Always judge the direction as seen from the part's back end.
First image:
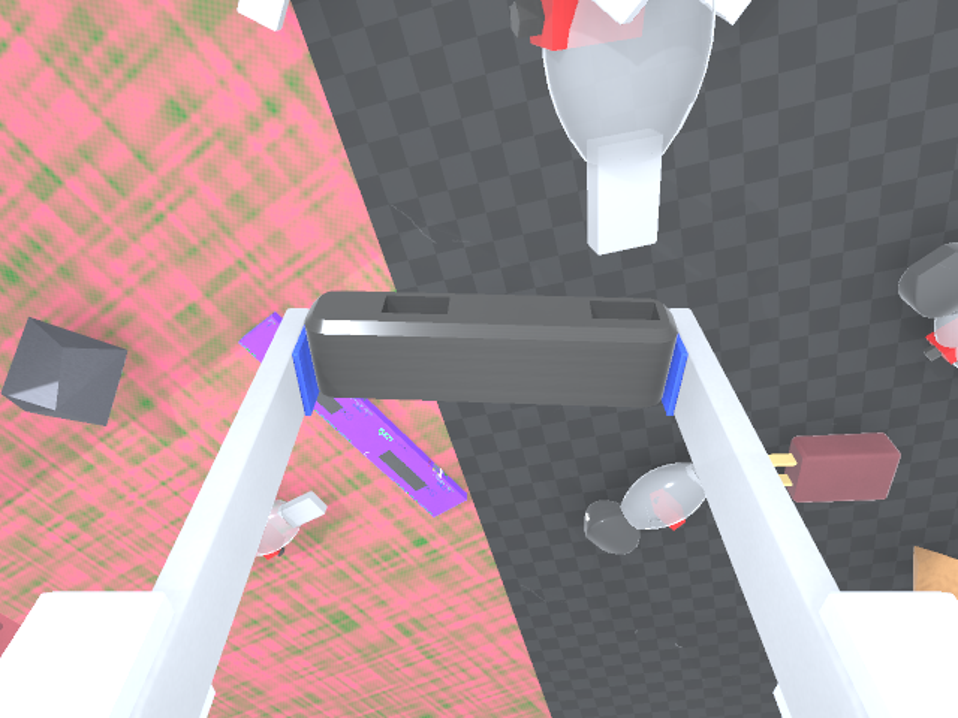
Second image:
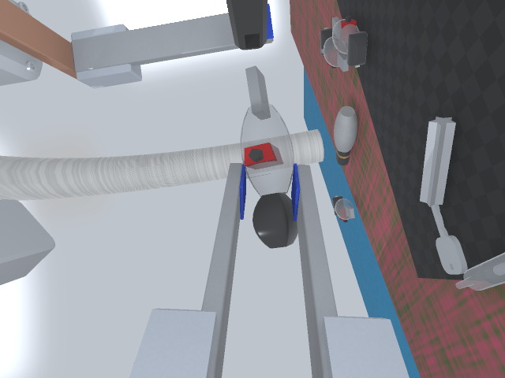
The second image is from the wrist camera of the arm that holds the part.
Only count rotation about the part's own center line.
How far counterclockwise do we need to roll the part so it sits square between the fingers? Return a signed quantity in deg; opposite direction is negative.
-18
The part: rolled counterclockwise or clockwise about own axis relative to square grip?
counterclockwise
